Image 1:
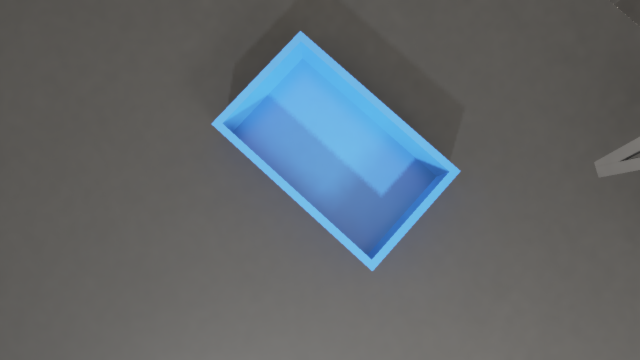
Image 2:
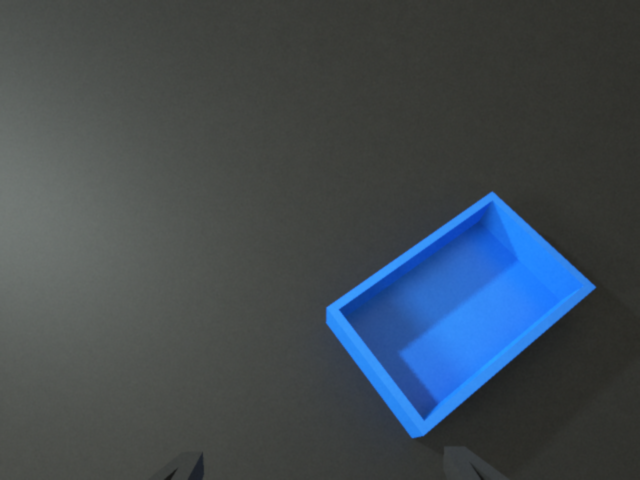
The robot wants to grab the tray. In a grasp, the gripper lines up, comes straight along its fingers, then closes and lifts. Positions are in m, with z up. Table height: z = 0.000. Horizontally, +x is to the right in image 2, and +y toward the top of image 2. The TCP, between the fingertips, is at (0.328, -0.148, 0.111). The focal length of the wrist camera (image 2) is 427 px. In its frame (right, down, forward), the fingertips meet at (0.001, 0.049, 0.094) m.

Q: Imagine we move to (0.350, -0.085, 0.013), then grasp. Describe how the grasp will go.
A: It's held firmly, and lifts cleanly.
